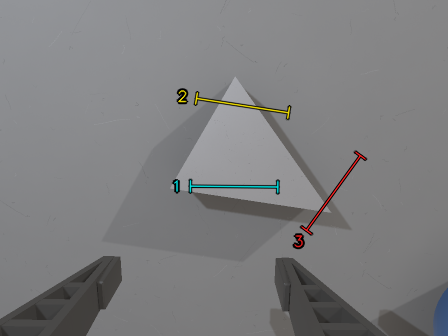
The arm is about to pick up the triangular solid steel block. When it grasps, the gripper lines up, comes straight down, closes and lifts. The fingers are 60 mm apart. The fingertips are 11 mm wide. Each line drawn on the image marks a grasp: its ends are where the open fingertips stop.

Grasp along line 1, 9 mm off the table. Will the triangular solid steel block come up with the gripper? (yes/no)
no
